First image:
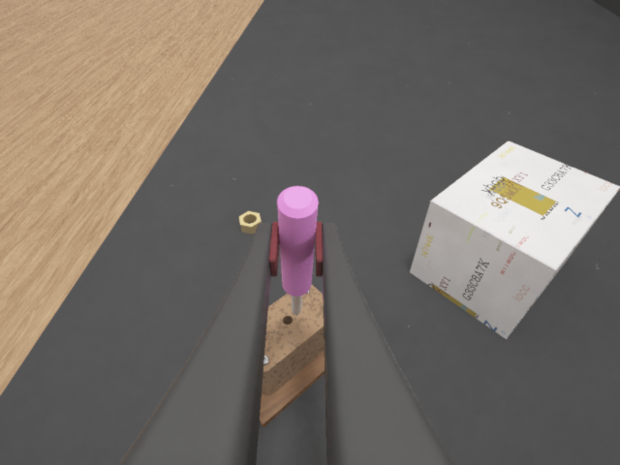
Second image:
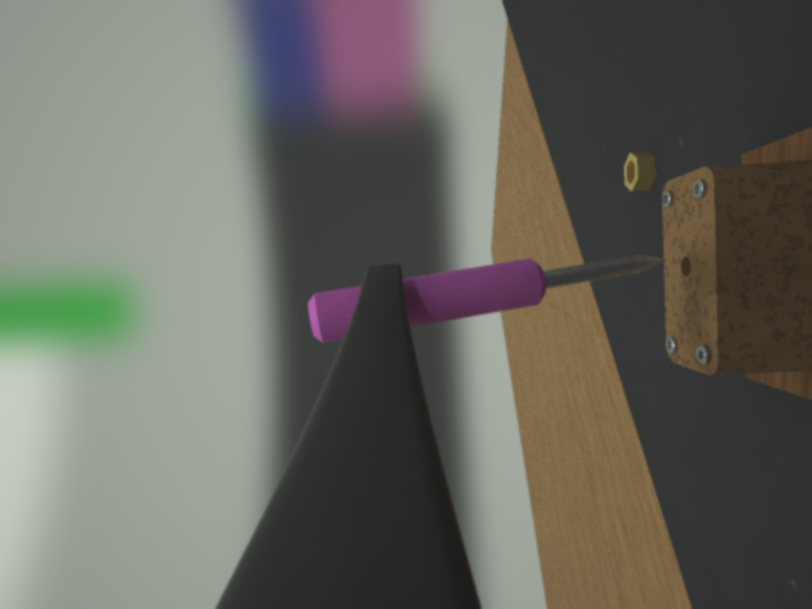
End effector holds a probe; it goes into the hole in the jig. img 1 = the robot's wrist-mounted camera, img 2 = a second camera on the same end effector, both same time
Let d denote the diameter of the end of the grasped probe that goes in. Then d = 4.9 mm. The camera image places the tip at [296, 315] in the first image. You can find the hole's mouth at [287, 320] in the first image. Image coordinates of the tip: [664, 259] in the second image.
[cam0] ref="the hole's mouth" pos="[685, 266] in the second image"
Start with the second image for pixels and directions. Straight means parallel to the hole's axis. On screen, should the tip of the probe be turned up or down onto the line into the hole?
down

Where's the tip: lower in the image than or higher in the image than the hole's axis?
Higher

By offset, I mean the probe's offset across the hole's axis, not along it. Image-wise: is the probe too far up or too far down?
Too far up

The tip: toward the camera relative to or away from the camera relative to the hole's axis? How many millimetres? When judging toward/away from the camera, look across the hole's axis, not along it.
Toward, 4.9 mm

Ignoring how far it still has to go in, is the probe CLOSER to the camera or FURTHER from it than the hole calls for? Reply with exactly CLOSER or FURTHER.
CLOSER

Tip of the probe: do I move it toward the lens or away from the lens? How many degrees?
Toward the lens, 10°

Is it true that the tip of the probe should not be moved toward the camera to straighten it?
No

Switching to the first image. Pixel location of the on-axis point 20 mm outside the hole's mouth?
[285, 298]

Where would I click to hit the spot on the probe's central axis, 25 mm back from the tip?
[296, 295]

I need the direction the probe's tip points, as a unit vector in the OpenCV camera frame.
[-0.03, 0.55, 0.83]

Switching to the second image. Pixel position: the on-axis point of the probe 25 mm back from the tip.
[578, 274]

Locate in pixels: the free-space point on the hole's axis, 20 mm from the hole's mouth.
[613, 270]

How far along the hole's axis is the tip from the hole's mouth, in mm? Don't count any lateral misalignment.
8.0 mm

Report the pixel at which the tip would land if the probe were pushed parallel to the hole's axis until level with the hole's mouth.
[694, 257]

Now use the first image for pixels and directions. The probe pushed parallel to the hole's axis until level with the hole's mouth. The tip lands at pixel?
[296, 323]
